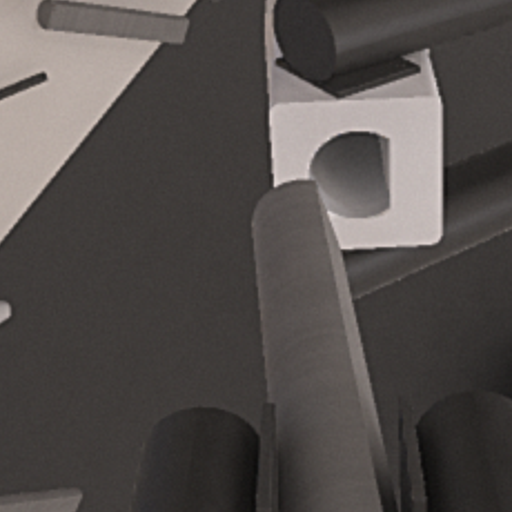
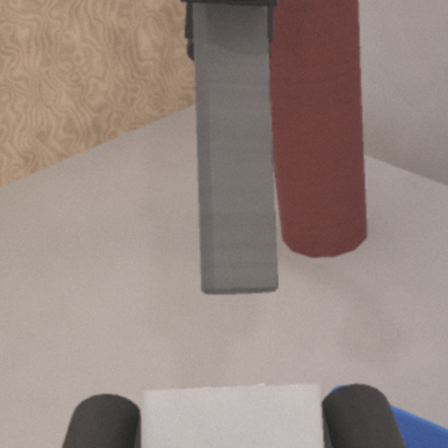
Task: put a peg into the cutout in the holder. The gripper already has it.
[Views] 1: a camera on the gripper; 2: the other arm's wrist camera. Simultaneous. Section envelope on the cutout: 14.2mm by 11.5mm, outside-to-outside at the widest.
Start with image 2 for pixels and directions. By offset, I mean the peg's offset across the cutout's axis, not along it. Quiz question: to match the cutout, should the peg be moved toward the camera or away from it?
Toward it

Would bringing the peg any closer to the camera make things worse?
No

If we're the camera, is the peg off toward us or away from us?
away from us

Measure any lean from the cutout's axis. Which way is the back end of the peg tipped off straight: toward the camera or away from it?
The back end is tipped toward the camera.

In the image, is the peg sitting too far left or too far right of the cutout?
Right
